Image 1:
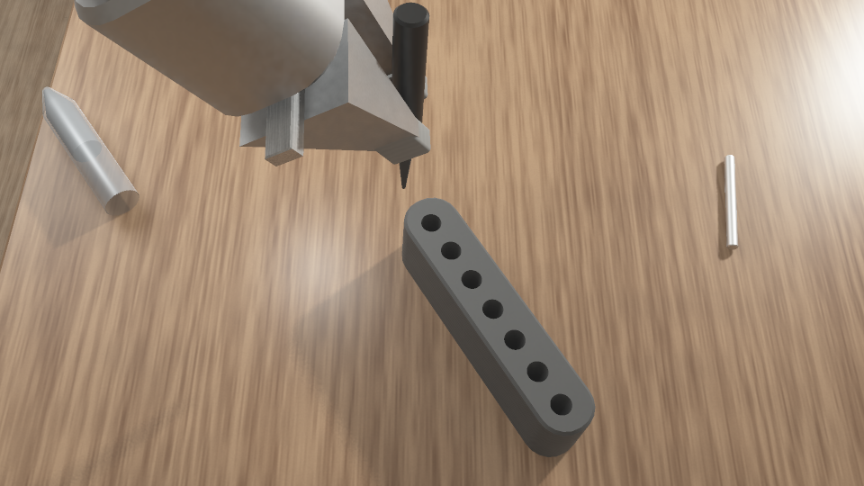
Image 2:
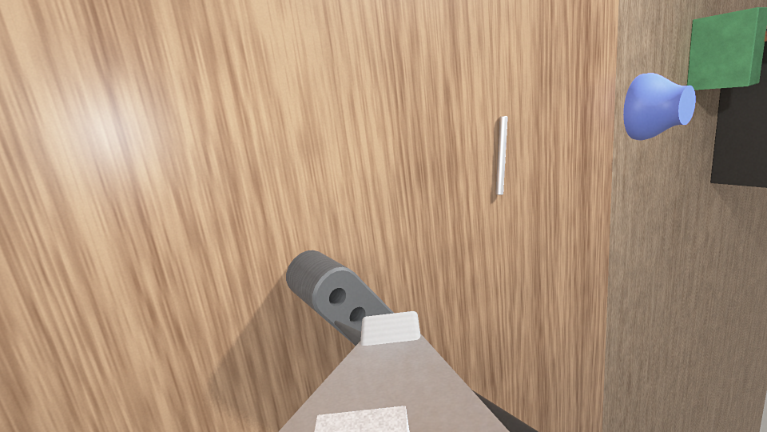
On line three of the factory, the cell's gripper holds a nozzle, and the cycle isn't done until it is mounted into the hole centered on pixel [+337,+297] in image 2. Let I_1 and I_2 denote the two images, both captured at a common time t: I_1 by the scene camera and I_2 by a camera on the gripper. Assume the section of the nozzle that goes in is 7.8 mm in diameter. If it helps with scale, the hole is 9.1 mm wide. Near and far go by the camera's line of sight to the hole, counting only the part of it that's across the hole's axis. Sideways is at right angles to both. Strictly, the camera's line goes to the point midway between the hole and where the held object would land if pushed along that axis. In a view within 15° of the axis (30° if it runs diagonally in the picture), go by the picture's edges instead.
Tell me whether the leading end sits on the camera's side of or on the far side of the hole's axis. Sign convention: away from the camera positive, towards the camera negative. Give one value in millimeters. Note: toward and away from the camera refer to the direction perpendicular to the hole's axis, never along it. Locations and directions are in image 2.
-10.1

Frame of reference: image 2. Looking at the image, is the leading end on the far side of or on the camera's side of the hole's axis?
Camera's side

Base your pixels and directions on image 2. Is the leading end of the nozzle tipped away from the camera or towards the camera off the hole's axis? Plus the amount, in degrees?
Away, 4°

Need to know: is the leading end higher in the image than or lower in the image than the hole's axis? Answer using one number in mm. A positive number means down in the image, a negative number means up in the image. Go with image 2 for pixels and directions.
8.9
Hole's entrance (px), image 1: (431, 222)
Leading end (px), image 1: (403, 187)
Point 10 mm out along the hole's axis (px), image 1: (432, 211)
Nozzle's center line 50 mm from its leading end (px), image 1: (407, 106)
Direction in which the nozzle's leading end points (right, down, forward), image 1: [-0.05, 0.55, 0.84]
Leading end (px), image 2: (335, 322)
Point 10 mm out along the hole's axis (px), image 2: (347, 304)
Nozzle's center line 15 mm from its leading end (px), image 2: (353, 335)
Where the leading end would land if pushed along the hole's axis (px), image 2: (311, 301)
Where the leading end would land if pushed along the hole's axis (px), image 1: (402, 216)
